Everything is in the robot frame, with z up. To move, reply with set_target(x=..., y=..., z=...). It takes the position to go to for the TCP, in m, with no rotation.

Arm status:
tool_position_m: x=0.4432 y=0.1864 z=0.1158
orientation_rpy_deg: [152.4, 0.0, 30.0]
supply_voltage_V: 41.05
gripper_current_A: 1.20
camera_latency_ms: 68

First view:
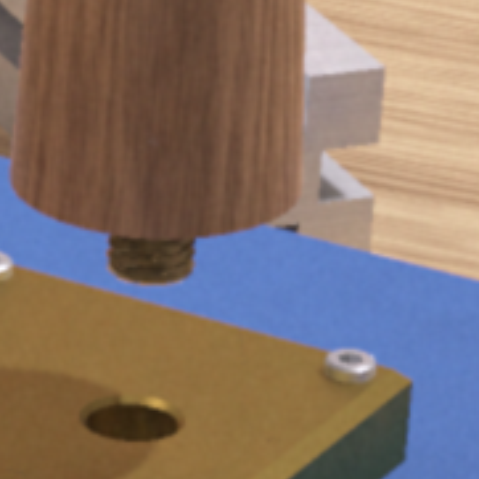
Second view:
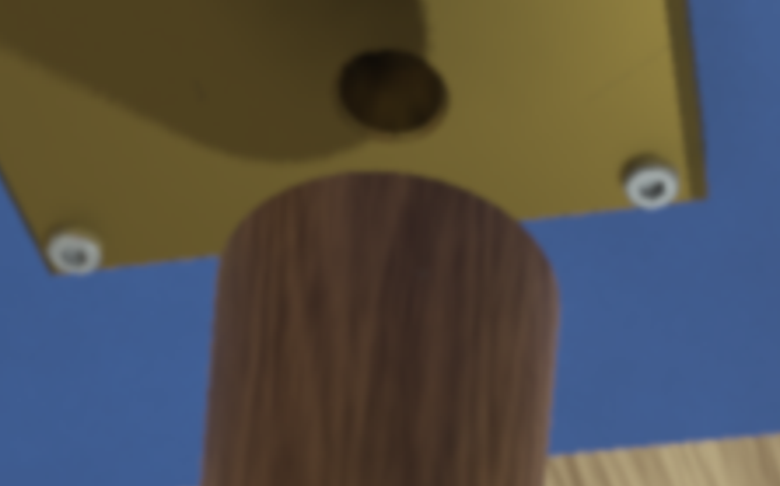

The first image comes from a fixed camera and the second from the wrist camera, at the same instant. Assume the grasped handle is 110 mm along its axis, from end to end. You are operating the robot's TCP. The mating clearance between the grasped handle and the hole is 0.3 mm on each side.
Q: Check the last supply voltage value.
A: 41.05 V
